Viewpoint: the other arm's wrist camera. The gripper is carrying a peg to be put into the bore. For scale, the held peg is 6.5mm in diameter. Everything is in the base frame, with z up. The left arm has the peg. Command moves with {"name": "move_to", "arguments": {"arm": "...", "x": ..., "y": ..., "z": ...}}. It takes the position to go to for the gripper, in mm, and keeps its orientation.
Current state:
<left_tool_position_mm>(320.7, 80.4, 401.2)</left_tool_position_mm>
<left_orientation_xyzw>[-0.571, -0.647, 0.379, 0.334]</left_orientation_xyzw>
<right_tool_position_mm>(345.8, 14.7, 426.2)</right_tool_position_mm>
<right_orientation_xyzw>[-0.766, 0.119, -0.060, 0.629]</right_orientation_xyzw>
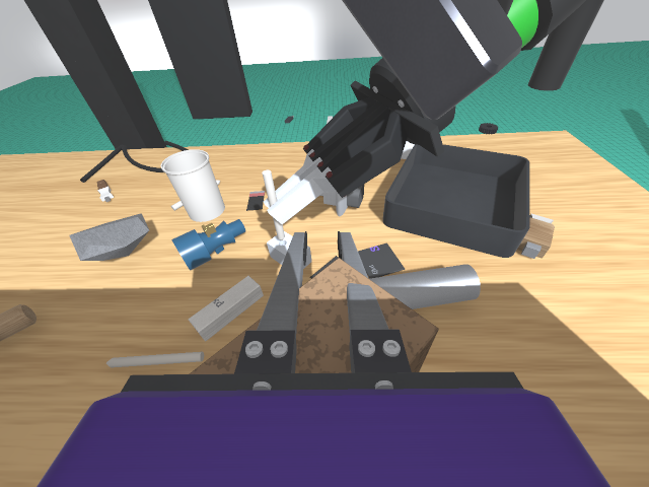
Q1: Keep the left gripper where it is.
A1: {"name": "move_to", "arguments": {"arm": "left", "x": 320.7, "y": 80.4, "z": 401.2}}
